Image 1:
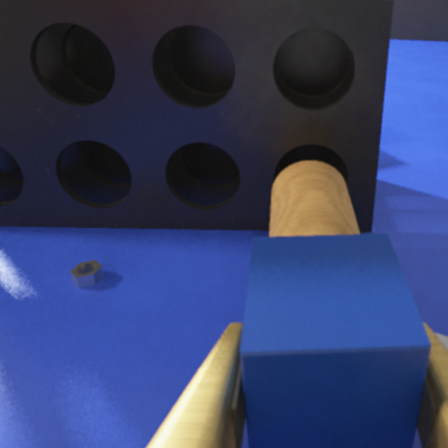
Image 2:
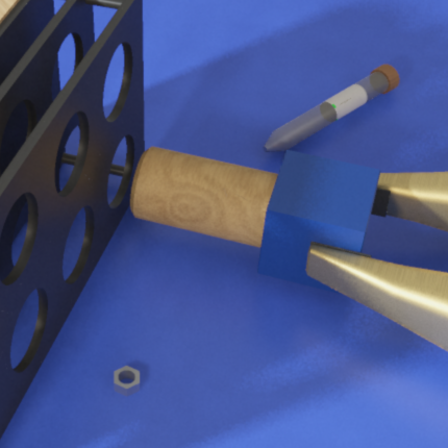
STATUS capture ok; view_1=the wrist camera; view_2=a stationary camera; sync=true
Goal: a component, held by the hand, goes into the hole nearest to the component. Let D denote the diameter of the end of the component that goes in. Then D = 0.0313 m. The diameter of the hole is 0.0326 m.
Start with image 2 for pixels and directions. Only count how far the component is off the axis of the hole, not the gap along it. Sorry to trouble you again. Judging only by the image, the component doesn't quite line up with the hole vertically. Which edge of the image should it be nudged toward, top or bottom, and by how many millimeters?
Top, 2.1 mm
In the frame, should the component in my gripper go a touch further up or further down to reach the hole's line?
up
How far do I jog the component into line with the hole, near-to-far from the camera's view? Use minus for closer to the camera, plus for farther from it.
-0.7 mm
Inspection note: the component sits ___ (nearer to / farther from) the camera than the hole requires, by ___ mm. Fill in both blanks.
Farther from, 0.7 mm
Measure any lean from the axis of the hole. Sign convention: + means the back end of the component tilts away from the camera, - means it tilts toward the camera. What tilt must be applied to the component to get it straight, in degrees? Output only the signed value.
-4
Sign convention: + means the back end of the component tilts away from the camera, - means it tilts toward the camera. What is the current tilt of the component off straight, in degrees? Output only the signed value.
+4
